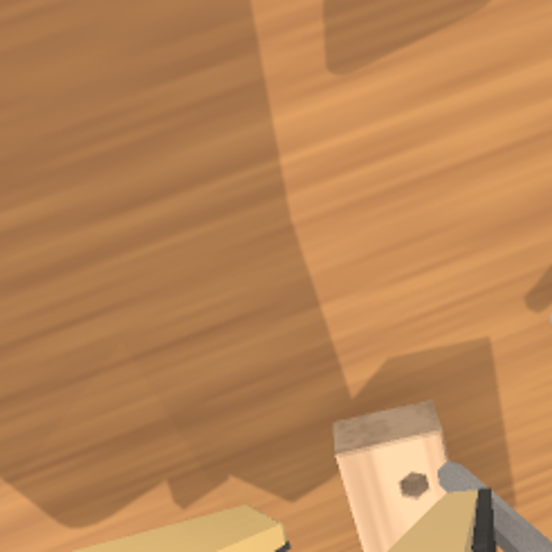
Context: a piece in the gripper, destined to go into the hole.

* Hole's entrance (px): (415, 485)
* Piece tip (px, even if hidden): (450, 474)
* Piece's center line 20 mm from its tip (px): (478, 500)
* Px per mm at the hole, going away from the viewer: 3.5
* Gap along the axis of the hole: 12 mm
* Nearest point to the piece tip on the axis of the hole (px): (422, 512)
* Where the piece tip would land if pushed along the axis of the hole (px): (441, 449)
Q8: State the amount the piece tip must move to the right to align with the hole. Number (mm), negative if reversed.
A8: -8
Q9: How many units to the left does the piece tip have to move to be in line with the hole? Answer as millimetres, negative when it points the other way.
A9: 8
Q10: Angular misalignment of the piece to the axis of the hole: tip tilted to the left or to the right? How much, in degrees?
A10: Left, 10°
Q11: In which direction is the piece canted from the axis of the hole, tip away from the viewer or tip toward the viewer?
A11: Away
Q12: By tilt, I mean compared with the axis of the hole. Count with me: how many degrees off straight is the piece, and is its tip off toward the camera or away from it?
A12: 11 degrees, away from the camera.
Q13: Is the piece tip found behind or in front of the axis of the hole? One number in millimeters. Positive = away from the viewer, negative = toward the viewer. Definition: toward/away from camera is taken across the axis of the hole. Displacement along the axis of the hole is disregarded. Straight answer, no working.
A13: -8
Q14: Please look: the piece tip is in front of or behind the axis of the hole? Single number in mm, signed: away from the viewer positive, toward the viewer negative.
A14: -8
